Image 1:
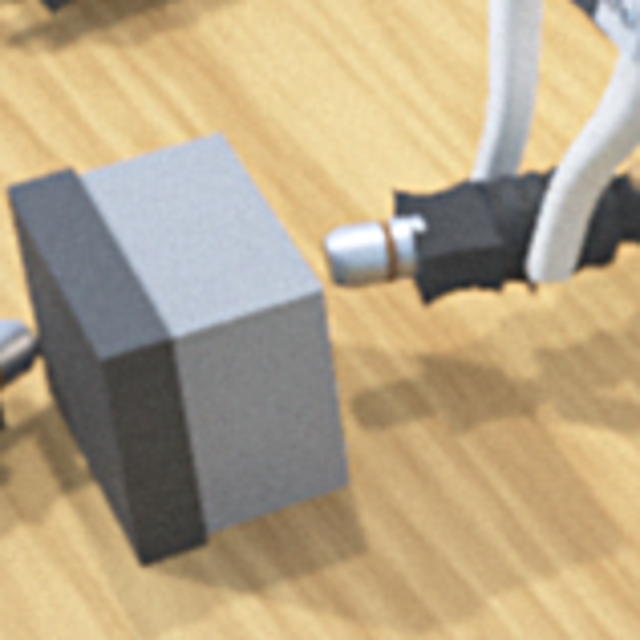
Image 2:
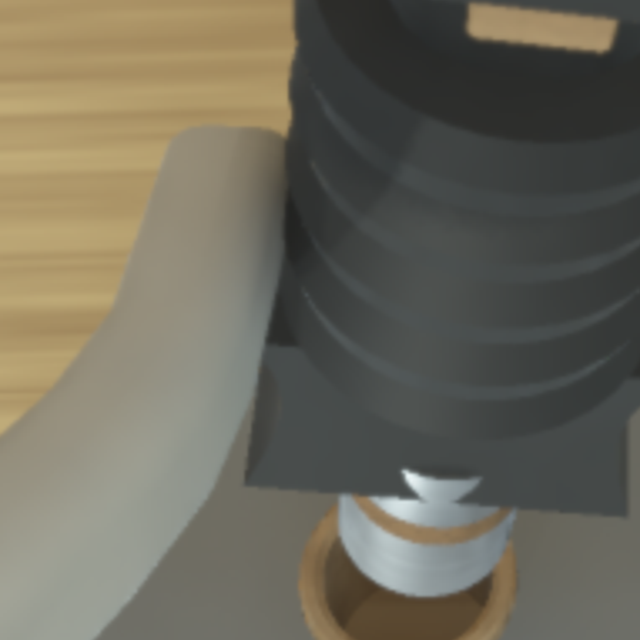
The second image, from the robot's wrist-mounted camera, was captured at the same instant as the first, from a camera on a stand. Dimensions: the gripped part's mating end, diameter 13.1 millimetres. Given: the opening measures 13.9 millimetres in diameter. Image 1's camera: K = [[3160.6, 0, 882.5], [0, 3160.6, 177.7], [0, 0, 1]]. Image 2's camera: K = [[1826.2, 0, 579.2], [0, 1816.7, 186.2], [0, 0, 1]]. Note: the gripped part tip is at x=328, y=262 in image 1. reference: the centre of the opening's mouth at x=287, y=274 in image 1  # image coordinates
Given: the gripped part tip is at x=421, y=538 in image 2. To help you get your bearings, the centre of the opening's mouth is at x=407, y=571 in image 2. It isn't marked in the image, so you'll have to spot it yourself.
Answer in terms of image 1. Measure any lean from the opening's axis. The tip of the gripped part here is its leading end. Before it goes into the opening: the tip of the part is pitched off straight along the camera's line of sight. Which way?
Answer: Away from the lens
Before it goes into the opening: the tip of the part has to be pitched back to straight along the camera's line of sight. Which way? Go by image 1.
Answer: Toward the lens
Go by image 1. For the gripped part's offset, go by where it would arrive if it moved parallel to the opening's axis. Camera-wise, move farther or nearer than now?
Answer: Farther
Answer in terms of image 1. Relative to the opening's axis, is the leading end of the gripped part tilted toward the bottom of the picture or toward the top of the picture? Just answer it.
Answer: Up
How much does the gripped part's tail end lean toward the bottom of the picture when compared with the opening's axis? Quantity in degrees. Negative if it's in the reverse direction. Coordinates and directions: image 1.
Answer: 8
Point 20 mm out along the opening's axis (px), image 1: x=377, y=245
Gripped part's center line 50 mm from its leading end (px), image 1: x=559, y=221
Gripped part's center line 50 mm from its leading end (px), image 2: x=502, y=109
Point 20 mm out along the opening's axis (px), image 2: x=392, y=455
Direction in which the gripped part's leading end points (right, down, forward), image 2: [-0.16, 0.63, 0.76]
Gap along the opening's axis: 8.5 mm
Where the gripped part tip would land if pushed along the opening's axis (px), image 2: x=426, y=583
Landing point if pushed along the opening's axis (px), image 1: x=289, y=274
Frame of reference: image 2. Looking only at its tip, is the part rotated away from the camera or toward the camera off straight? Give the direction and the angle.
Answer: Toward the camera, 2°
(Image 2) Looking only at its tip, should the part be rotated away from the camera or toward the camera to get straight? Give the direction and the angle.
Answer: Away from the camera, 2°
